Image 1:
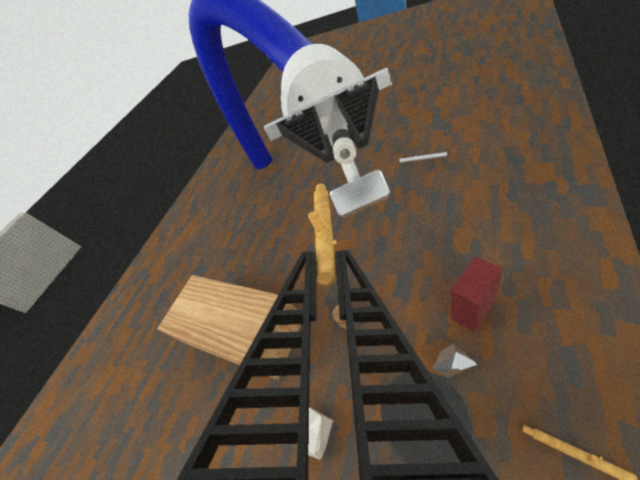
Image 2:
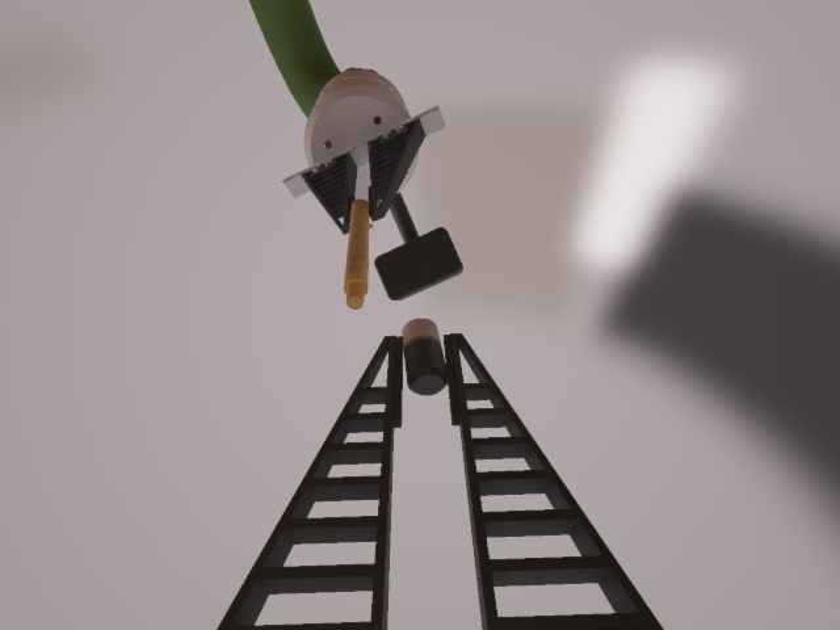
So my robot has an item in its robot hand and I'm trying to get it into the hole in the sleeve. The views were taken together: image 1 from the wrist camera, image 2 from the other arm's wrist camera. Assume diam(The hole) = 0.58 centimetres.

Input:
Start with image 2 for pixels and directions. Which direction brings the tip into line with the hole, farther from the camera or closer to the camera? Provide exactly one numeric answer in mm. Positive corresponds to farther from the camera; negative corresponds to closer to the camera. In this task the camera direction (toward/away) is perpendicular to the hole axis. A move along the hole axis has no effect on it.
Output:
12
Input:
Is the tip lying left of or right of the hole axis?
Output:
Left
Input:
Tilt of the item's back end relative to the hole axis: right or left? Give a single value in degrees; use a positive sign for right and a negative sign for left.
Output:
1
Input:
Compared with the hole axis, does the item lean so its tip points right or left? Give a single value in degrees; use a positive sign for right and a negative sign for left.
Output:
-1
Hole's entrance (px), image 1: [345, 154]
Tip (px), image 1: [320, 187]
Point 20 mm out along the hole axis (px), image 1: [348, 171]
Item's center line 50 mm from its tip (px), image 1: [324, 242]
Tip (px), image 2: [354, 303]
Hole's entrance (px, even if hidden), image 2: [419, 331]
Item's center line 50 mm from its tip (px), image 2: [359, 230]
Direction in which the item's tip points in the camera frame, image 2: [0.09, 0.63, -0.77]
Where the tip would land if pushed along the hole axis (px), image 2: [354, 306]
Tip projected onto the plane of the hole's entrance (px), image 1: [320, 186]
